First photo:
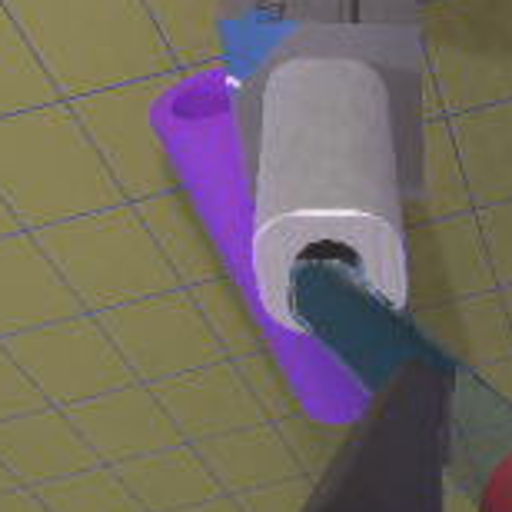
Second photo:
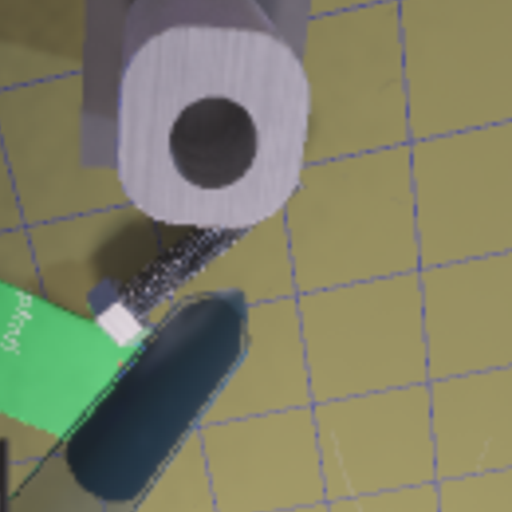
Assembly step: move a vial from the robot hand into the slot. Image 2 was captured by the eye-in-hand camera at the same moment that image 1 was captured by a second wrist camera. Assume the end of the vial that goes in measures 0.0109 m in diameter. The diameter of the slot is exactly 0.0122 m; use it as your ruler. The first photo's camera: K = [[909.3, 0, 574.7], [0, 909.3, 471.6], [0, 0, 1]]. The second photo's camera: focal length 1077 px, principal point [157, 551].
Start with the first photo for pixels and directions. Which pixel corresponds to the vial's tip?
[298, 270]
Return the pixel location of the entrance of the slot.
[329, 269]
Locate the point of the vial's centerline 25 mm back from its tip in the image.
[373, 341]
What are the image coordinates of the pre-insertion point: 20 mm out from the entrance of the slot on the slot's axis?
[330, 344]
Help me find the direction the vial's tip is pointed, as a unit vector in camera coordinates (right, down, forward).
[-0.58, -0.51, 0.63]
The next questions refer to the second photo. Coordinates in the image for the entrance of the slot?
[213, 143]
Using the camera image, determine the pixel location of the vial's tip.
[236, 297]
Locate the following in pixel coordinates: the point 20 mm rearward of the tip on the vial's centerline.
[174, 377]
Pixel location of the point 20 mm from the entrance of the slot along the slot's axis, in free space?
[223, 182]
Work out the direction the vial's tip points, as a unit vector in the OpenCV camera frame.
[0.41, -0.62, 0.67]
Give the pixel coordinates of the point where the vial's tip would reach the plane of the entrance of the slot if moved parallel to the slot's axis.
[225, 248]
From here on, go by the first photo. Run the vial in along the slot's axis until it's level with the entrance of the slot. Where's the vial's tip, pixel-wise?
[299, 197]
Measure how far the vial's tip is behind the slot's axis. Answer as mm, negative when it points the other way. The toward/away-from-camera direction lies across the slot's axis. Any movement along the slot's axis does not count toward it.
-13.7
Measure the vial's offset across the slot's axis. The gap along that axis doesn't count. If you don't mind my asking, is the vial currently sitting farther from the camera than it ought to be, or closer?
closer
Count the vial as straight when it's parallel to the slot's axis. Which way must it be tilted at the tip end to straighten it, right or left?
right
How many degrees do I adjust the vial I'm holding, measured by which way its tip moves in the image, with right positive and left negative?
23°
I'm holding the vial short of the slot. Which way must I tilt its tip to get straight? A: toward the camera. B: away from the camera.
A
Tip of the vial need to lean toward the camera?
Yes
